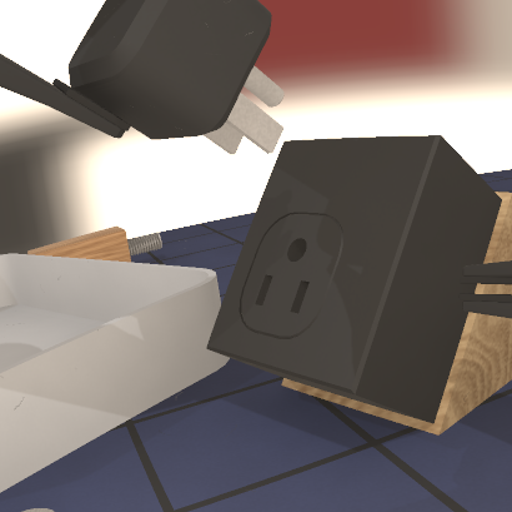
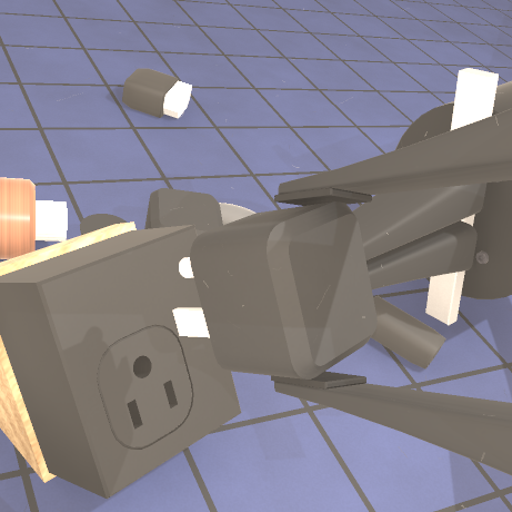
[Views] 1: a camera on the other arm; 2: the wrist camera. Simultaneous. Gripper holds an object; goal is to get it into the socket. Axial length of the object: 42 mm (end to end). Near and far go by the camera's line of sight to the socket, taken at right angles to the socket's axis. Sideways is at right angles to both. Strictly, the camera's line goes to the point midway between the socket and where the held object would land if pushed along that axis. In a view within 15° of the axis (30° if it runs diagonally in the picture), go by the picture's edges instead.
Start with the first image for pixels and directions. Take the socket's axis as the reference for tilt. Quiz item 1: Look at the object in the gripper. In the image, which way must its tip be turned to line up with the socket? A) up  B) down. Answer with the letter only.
A
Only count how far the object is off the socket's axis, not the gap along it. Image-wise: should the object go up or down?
Down
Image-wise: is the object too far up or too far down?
Too far up
